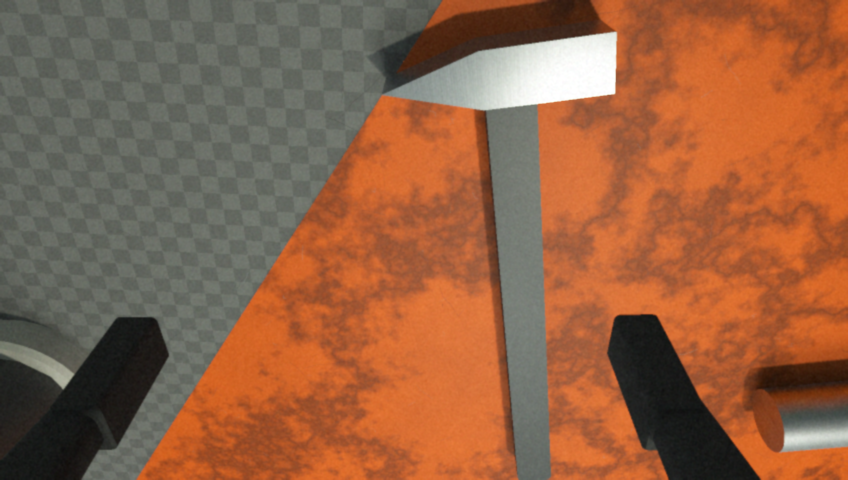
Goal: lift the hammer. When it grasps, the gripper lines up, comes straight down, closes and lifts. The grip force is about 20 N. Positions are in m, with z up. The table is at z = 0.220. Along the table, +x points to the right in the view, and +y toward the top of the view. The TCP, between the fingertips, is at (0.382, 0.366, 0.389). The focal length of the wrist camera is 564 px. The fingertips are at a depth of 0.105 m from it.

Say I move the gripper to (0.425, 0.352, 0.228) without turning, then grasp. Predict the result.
It's held firmly, and lifts cleanly.

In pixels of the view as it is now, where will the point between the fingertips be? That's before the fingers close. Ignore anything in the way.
(510, 116)

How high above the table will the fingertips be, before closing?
0.008 m
